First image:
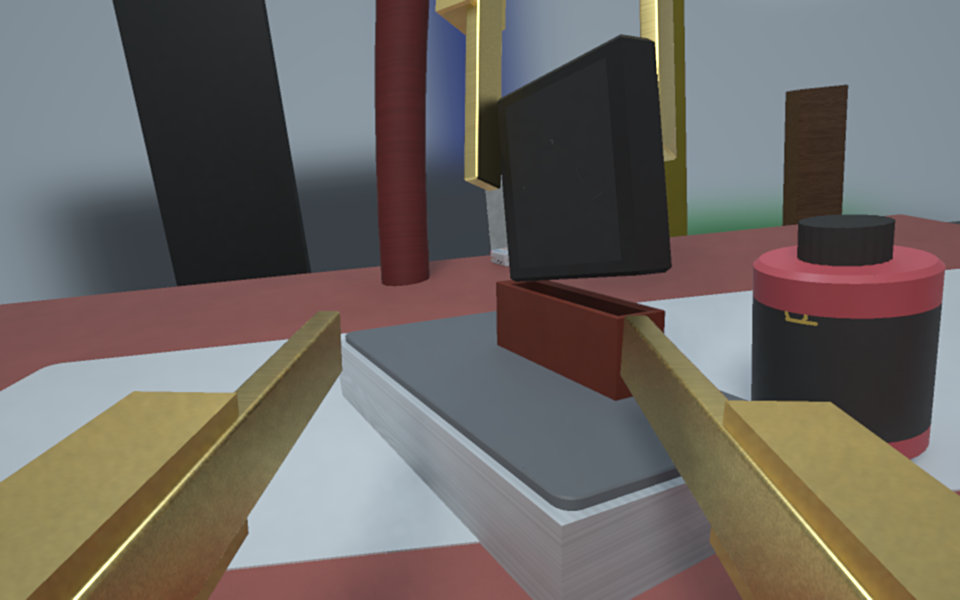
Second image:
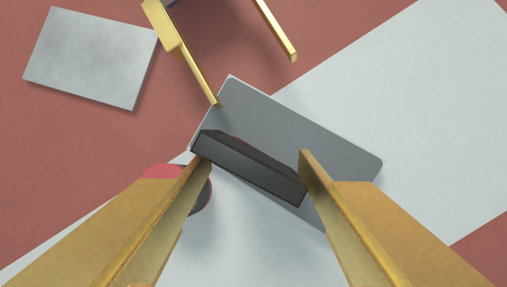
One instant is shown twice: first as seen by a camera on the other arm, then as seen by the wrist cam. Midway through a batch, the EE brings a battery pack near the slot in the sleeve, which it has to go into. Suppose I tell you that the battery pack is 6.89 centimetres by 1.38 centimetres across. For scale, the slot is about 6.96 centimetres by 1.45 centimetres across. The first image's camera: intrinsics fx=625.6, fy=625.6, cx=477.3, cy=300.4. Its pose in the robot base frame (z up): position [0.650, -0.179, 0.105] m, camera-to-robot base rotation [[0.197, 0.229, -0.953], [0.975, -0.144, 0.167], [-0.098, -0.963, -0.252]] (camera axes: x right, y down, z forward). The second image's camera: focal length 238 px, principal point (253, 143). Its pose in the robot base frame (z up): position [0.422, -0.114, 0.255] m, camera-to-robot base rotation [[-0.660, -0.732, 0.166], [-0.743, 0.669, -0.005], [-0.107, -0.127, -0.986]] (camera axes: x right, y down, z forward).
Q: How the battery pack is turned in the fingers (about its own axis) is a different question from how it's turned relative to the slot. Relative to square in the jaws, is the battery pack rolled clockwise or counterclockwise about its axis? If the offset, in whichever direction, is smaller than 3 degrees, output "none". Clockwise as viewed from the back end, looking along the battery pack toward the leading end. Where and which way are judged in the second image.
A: clockwise

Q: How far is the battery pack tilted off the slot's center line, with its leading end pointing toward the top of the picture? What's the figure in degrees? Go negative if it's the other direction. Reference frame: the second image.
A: 6

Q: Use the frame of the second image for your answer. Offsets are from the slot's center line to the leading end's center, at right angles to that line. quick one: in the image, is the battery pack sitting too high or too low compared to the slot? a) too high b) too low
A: a

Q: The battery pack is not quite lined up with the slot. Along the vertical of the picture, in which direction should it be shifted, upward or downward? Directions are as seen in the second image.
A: Downward

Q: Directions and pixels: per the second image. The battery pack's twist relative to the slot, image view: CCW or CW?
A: CCW

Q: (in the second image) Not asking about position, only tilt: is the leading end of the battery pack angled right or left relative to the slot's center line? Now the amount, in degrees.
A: 8 degrees left

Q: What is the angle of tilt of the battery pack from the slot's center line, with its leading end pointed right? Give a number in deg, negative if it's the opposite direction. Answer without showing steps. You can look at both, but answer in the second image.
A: -8
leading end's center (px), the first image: (581, 277)
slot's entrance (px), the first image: (570, 293)
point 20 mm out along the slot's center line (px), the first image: (571, 239)
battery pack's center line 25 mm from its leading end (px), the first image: (575, 205)
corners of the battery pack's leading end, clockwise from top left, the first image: (515, 281), (538, 279), (665, 272), (639, 275)
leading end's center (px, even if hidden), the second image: (251, 156)
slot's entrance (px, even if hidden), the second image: (262, 166)
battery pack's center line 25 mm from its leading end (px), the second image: (251, 159)
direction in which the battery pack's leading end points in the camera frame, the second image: [0.01, -0.05, 1.00]
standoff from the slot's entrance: 8 mm
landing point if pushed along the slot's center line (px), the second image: (253, 155)
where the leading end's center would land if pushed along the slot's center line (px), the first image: (581, 300)

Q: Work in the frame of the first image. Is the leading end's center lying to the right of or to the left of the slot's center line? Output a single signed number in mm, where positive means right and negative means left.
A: 4

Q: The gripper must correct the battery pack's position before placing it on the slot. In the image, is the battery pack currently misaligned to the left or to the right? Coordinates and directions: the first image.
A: To the right
